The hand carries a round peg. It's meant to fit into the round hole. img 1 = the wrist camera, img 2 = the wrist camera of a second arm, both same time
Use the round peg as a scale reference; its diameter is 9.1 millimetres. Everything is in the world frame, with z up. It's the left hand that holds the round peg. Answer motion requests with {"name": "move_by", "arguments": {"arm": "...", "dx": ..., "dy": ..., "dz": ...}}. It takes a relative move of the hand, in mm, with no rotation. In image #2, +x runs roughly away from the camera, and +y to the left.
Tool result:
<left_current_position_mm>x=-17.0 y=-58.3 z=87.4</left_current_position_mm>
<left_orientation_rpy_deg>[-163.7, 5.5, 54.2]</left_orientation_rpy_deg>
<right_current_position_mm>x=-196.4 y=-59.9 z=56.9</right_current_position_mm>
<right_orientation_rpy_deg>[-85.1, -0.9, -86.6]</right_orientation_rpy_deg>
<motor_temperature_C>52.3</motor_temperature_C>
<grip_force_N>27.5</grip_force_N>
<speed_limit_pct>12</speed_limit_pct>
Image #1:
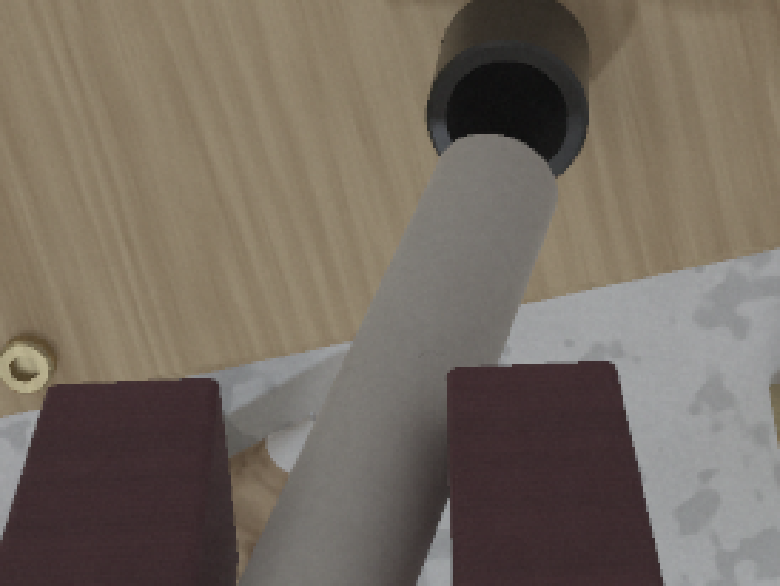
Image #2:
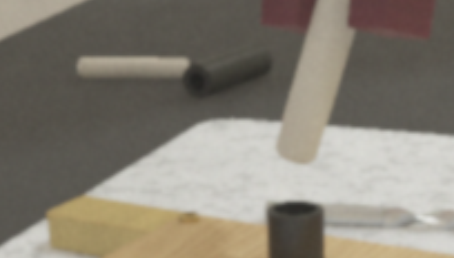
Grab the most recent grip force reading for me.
27.5 N
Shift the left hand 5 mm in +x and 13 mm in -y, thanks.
{"name": "move_by", "arguments": {"arm": "left", "dx": 5.0, "dy": -13.0, "dz": 0.0}}
